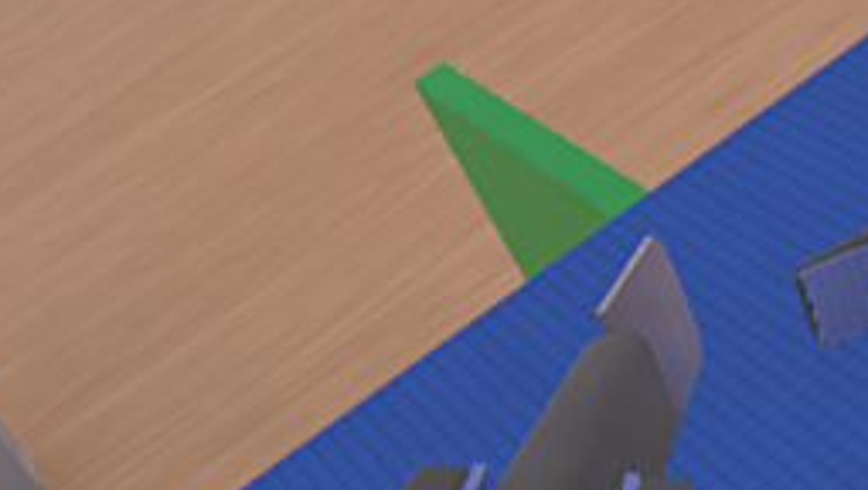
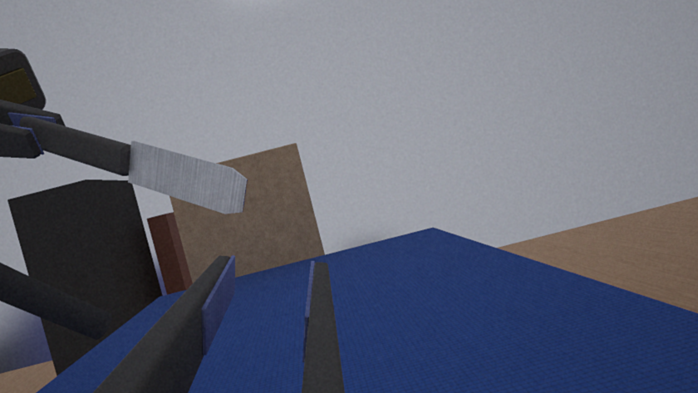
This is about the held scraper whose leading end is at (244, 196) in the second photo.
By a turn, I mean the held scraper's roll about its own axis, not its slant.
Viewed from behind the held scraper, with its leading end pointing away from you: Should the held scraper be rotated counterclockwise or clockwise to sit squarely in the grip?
clockwise

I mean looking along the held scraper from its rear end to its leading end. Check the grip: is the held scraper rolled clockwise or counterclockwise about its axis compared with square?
counterclockwise
